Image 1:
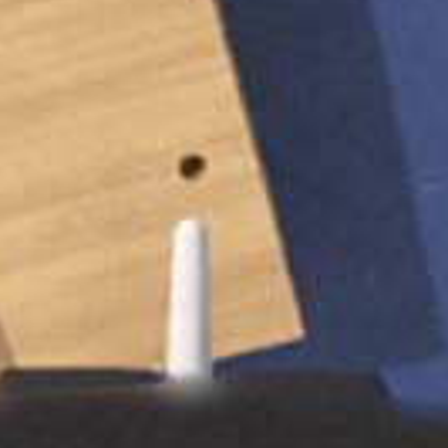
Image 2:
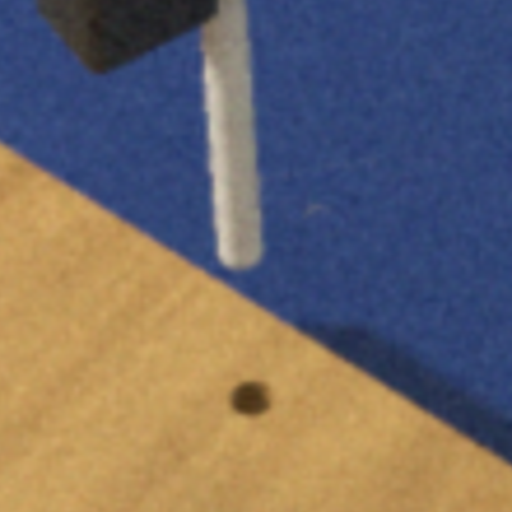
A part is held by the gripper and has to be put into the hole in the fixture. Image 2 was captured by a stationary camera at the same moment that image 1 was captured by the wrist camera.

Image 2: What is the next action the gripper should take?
It's lined up and straight, so push it straight in.
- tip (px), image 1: x=192, y=234
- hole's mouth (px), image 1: x=192, y=167
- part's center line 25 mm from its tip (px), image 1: x=190, y=349
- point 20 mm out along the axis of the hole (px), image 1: x=192, y=226
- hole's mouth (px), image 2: x=251, y=398
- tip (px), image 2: x=240, y=251
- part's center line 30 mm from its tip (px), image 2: x=225, y=40
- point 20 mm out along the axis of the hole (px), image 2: x=241, y=266
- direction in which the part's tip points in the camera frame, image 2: [0.02, 0.68, 0.73]
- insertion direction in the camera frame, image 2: [0.02, 0.68, 0.73]
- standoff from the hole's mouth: 22 mm
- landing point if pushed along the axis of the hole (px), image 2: x=251, y=398
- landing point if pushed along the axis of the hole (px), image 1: x=193, y=168
